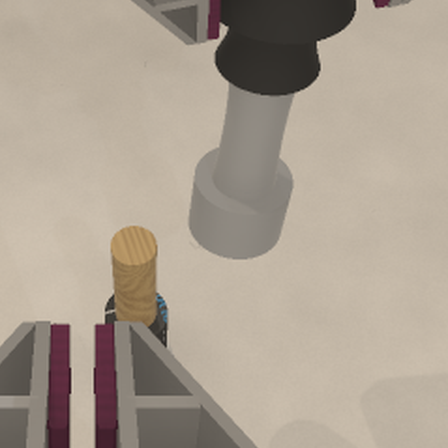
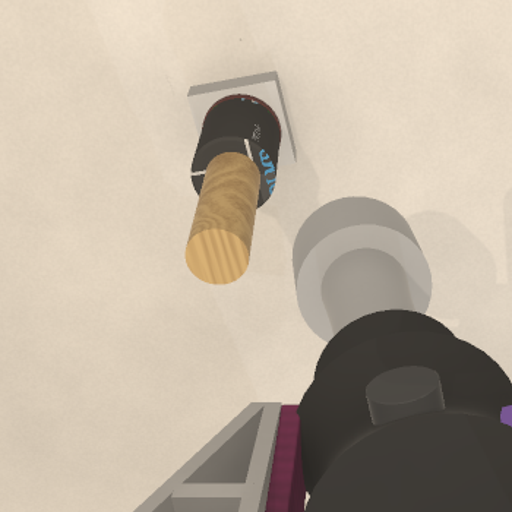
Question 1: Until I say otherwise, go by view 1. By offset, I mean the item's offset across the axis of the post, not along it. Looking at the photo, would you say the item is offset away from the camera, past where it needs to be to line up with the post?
Yes

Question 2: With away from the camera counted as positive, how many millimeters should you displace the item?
-5.8 mm

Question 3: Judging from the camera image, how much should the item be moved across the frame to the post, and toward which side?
23.8 mm toward the left

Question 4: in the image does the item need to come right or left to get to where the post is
left

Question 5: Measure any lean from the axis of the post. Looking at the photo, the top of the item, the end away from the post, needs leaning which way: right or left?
left

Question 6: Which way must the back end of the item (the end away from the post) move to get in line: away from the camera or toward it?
Toward it
